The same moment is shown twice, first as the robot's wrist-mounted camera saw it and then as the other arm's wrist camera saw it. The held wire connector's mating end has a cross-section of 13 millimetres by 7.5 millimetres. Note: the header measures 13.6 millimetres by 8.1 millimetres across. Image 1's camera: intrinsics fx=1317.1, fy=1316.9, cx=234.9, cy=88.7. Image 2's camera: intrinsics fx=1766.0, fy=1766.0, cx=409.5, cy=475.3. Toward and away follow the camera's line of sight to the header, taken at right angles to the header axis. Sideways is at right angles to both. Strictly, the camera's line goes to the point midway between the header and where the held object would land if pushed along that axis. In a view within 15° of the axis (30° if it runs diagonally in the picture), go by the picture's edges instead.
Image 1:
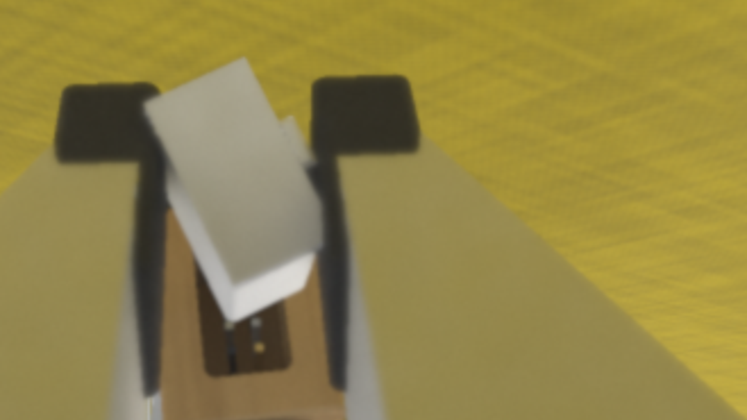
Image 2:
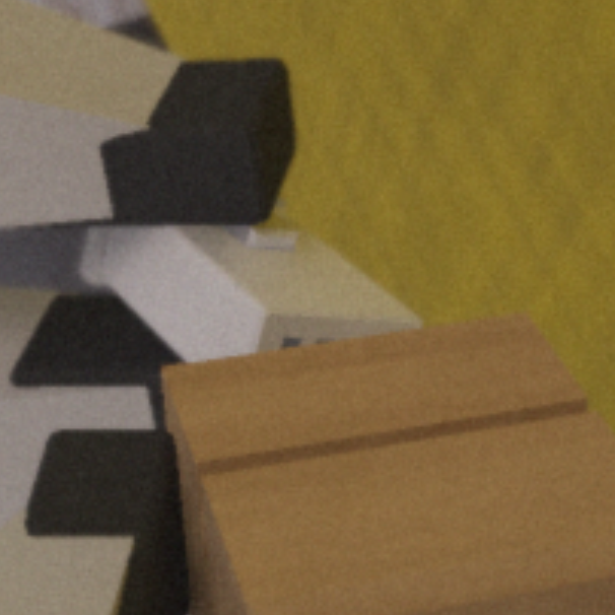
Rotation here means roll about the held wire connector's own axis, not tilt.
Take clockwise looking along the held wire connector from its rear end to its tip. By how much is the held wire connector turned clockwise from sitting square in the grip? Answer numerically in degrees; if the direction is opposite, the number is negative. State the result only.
-24
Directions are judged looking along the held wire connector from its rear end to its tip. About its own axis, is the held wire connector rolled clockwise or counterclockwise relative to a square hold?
Counterclockwise
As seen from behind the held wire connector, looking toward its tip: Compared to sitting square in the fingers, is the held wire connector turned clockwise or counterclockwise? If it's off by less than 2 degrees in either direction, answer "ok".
Counterclockwise
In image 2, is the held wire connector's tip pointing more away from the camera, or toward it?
Toward
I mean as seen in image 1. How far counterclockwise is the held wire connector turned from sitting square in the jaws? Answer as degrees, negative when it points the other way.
24
